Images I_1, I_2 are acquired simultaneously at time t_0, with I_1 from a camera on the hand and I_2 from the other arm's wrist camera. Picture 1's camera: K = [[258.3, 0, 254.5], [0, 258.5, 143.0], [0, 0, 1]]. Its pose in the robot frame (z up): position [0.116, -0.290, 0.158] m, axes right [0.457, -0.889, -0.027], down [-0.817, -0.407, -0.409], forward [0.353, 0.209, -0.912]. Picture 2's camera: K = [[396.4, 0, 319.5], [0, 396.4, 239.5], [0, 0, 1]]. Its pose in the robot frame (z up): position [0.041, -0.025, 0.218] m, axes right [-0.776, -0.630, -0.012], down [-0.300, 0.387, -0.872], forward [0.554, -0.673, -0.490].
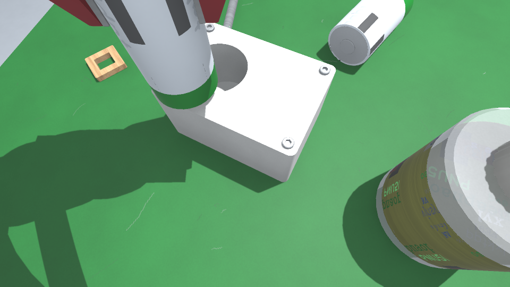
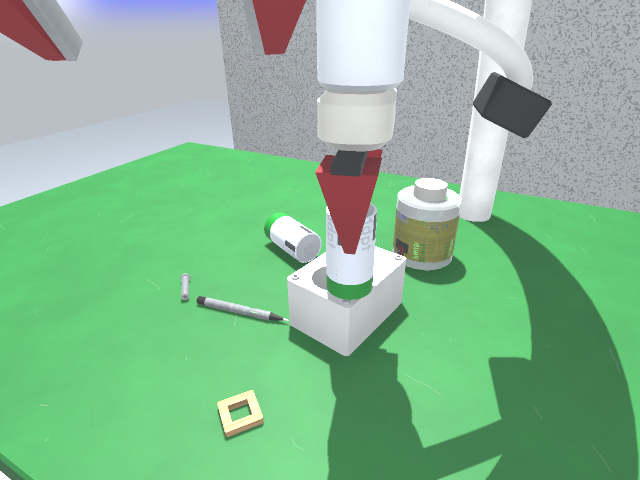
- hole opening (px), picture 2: [334, 277]
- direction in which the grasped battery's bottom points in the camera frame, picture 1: [0.03, 0.41, 0.91]
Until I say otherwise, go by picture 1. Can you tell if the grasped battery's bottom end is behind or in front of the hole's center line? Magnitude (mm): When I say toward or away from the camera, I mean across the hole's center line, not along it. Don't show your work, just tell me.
in front, 8 mm
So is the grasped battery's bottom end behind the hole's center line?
no
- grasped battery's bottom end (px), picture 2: [349, 286]
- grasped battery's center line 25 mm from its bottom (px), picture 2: [350, 256]
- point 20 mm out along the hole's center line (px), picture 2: [334, 255]
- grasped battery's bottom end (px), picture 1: [186, 82]
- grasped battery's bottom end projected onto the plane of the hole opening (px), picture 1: [188, 87]
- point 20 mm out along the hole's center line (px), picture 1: [210, 38]
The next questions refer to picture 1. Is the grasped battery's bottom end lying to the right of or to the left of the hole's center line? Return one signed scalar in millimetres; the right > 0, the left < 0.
-18
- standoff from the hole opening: 4 mm
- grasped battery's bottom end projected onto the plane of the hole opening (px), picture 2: [349, 290]
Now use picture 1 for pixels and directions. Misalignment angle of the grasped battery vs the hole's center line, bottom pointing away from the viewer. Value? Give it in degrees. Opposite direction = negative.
0
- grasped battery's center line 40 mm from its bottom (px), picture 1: [157, 16]
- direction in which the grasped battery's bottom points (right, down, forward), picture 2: [0.01, 0.87, 0.49]
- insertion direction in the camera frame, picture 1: [0.03, 0.41, 0.91]
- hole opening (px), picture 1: [217, 66]
